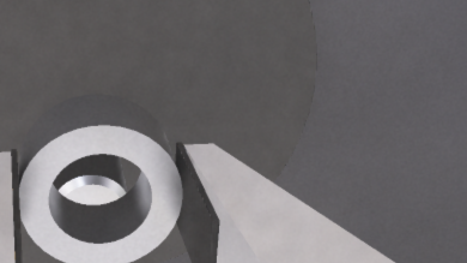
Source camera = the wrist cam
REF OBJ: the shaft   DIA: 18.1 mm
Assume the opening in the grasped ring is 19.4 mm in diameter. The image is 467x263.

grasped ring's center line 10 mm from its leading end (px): [98, 188]
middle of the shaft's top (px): [91, 214]
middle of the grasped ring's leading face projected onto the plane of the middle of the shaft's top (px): [91, 139]
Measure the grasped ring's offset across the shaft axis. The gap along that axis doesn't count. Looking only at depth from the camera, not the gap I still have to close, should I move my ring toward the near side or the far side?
Toward the far side.
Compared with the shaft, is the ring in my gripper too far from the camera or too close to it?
It's too close to the camera.
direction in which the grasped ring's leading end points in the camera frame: [-0.01, -0.45, 0.89]
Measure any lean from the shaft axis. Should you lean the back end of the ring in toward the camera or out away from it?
toward
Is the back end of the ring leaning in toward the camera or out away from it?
away
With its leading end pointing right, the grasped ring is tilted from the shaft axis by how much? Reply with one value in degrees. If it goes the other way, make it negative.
0
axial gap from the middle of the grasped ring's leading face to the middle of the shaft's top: 11.7 mm
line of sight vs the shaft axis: 30°
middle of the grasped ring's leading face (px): [94, 163]
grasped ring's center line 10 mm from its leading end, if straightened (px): [98, 186]
